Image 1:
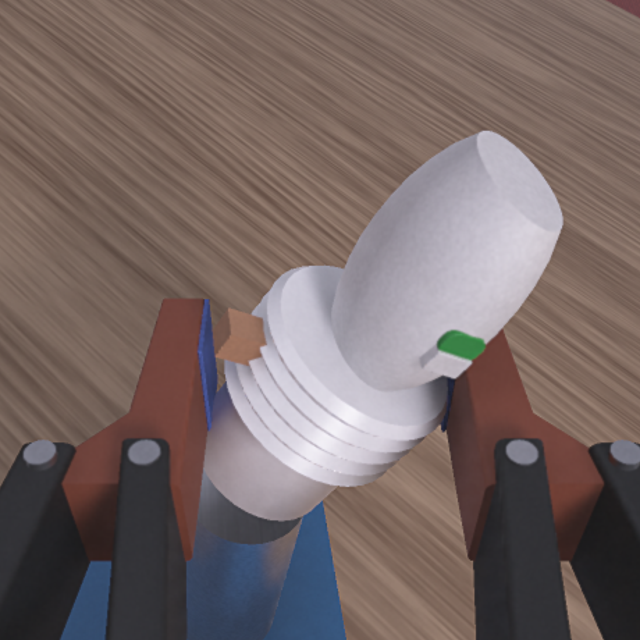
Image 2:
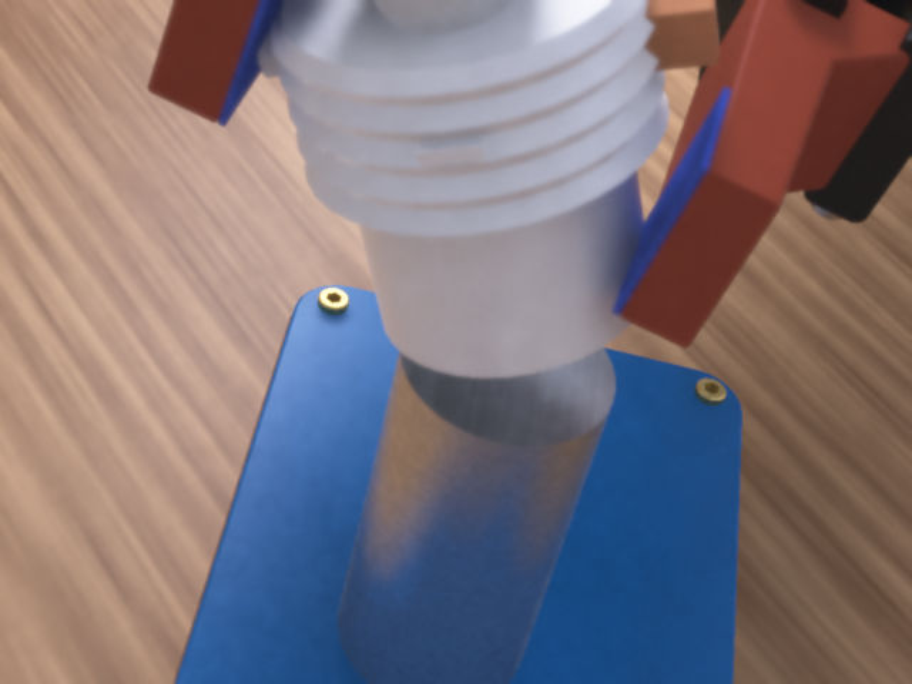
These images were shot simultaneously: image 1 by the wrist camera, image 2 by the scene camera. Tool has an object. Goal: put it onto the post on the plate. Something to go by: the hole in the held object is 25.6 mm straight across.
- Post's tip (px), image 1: (247, 493)
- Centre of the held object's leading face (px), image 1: (261, 455)
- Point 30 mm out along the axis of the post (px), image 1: (266, 396)
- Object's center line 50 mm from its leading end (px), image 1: (412, 293)
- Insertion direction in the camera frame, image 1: [-0.17, 0.69, 0.71]
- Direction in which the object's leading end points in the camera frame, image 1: [-0.52, 0.58, 0.62]
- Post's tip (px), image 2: (509, 365)
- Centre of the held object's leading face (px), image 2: (516, 294)
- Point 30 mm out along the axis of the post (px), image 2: (570, 156)
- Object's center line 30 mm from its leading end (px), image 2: (468, 48)
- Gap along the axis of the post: 11.3 mm
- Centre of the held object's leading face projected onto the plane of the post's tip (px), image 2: (494, 368)
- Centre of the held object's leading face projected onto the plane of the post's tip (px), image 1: (254, 488)

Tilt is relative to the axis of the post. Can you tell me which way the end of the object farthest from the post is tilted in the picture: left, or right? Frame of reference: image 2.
Left

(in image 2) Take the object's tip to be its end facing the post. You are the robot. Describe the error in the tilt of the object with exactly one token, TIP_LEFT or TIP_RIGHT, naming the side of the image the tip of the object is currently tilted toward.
TIP_RIGHT

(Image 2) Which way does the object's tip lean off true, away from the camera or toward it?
Toward

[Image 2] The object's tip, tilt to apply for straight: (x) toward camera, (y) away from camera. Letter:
y

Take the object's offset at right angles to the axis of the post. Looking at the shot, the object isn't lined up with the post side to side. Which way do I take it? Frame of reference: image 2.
Right

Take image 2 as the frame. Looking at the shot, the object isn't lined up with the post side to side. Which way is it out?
Left

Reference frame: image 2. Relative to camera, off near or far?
Near

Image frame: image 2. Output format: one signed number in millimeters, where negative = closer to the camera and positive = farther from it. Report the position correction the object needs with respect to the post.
1.2

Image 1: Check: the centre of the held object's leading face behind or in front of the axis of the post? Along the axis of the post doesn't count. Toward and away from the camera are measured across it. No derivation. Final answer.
Behind

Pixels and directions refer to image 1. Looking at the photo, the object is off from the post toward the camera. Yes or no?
No
